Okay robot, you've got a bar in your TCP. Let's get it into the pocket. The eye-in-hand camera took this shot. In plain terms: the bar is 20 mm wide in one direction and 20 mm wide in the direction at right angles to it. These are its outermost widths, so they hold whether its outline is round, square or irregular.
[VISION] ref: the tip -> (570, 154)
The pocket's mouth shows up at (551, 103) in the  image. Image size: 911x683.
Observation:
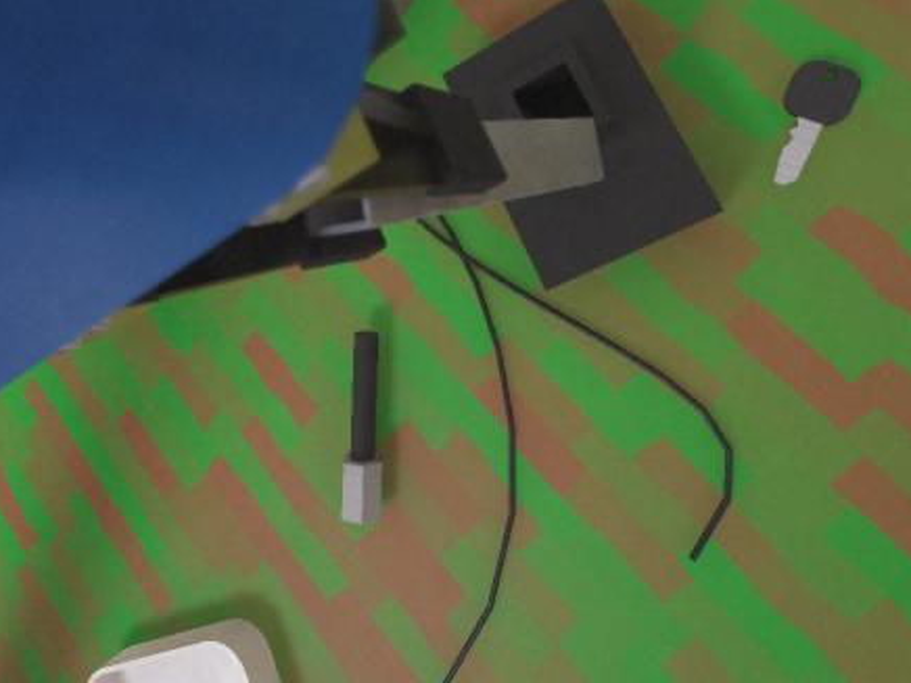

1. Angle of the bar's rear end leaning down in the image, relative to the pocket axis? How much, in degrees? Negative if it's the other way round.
8

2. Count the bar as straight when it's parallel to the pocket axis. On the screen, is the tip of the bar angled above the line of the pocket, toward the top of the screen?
Yes

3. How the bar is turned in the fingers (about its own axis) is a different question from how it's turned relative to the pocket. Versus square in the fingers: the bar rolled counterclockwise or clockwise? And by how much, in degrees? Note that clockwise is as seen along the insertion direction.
18° clockwise

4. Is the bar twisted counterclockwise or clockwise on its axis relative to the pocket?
clockwise

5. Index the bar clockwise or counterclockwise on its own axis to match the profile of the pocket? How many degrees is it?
18° counterclockwise

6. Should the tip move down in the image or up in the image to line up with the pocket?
up

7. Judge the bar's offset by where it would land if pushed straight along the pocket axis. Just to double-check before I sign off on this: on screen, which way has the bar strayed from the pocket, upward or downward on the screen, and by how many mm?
Downward, 20 mm

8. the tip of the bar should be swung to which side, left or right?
left
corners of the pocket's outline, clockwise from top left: (510, 92), (564, 61), (593, 114), (537, 144)
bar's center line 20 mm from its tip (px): (537, 158)
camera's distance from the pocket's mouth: 22.2 cm
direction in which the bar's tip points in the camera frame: [0.65, -0.09, 0.75]
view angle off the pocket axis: 15°
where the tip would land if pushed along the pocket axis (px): (577, 158)
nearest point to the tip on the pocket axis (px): (542, 95)
